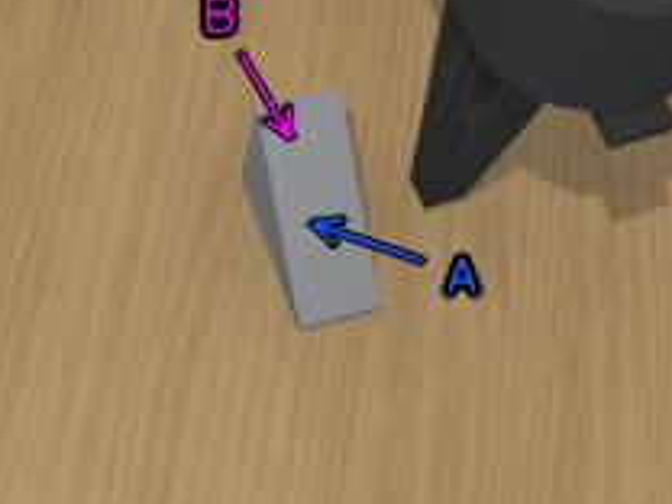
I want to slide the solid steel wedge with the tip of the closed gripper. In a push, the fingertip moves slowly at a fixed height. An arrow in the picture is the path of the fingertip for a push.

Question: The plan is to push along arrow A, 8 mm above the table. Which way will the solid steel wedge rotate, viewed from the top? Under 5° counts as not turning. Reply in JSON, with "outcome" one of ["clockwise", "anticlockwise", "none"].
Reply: {"outcome": "clockwise"}
